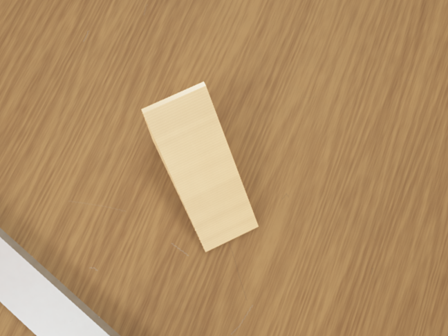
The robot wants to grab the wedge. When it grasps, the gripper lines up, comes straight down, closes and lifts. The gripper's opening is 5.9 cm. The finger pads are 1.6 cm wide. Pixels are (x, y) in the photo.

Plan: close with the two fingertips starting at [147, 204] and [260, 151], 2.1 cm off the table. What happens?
It's held firmly, and lifts cleanly.
